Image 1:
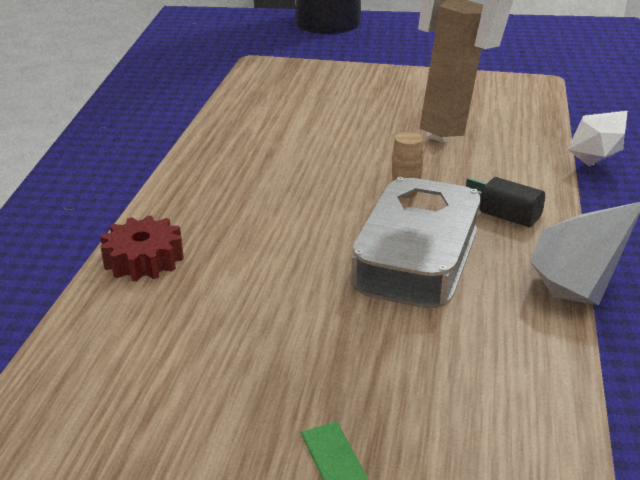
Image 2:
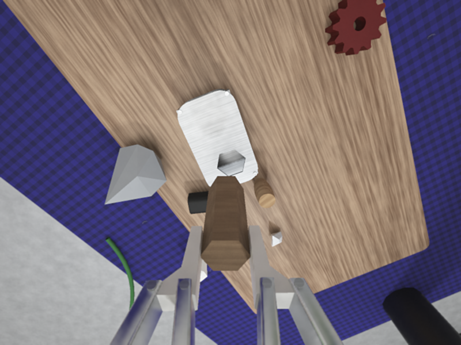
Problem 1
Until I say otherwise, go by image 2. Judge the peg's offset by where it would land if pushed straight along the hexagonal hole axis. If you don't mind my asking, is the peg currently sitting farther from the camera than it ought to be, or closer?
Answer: farther

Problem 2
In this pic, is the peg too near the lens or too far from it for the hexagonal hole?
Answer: Too far

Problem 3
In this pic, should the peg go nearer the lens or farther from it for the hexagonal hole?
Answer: Nearer

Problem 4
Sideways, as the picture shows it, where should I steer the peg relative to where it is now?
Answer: Further right

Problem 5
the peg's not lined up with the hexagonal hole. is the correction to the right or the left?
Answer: to the right

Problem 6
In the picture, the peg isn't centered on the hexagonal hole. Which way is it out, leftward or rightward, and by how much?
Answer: Leftward, 7.6 mm

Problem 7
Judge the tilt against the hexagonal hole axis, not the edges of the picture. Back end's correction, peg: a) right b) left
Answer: a

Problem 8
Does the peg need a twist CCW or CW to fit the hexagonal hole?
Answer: It needs a 20.3° twist CCW.

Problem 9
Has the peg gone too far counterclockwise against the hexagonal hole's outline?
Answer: No

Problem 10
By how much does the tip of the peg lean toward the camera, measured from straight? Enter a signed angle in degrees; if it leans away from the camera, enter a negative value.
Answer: 5.1°

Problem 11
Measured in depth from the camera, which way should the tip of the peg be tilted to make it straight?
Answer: Away from the camera

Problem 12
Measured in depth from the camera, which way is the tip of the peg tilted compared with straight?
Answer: Toward the camera
